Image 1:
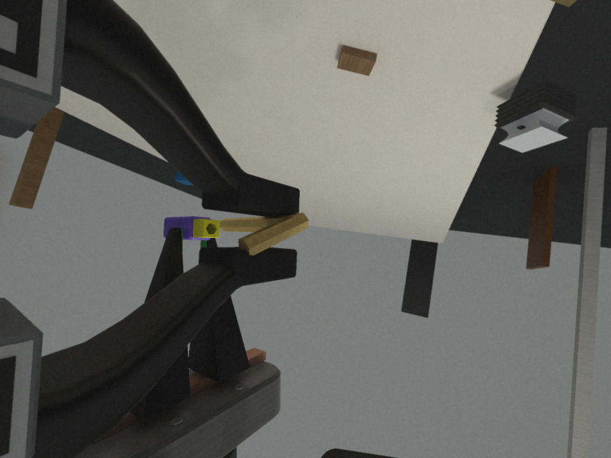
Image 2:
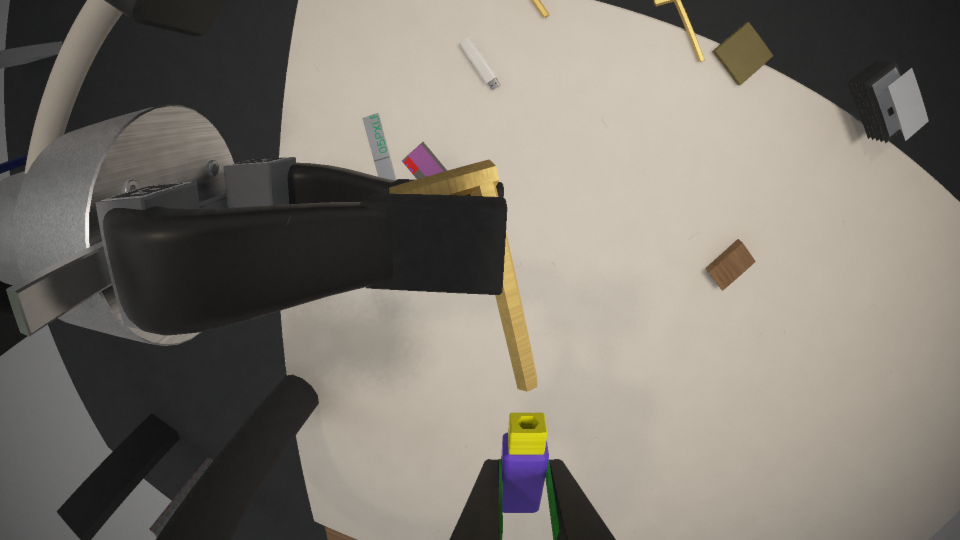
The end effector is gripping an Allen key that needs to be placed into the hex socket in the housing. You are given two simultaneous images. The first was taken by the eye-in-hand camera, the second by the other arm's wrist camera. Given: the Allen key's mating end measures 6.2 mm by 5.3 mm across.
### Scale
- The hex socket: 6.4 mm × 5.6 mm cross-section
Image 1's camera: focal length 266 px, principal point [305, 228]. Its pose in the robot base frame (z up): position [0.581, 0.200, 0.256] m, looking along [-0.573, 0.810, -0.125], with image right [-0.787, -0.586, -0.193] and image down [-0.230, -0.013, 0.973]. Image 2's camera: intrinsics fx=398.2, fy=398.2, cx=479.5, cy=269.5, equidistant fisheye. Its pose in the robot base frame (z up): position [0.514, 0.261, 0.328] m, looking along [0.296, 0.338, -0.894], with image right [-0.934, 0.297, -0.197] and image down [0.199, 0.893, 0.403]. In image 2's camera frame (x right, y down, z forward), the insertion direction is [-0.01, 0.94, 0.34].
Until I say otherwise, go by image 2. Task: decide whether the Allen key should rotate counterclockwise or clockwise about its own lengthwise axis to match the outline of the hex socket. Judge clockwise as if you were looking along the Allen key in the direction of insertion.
clockwise

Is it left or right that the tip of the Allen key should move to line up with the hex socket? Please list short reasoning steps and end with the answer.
Tip at [527, 385], hex socket at [528, 422]
Gap along the axis ≈ 11.7 mm
Pushed straight in, it lands at [524, 418]
Its miss has a component of 3.8 px left
Scale that way ≈ 3.55 px/mm
Offset = 3.8 / 3.55 = 1.1 mm
Answer: right

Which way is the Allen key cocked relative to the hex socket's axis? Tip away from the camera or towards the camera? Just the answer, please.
away

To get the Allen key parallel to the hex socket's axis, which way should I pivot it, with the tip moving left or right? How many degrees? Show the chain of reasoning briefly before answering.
Tip at [527, 385]
50 mm back along its center line: [486, 201]
If it were straight, that would be at [541, 196]
The difference has a component of 54.7 px left
At about 4.56 px/mm, that's 54.7 / 4.56 = 12.0 mm
Its rear end leans asin(12.0 / 50) = 14° that way, so its tip points right
Answer: left, 14°

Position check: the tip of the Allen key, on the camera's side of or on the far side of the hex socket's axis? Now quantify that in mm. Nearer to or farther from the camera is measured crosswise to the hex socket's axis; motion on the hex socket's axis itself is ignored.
far side, 1.7 mm

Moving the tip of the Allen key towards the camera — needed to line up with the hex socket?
yes
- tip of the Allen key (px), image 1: [224, 224]
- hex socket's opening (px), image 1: [211, 228]
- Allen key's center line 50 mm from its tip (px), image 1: [285, 223]
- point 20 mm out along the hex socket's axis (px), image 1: [237, 228]
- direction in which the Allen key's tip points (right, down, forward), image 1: [-0.64, -0.01, 0.77]
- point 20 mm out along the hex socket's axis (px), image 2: [534, 363]
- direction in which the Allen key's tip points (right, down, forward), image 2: [0.23, 0.91, 0.34]
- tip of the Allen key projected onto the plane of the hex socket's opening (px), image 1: [210, 224]

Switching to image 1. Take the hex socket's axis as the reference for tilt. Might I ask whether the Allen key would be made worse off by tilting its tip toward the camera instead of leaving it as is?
No

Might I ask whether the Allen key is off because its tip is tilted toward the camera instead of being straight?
No
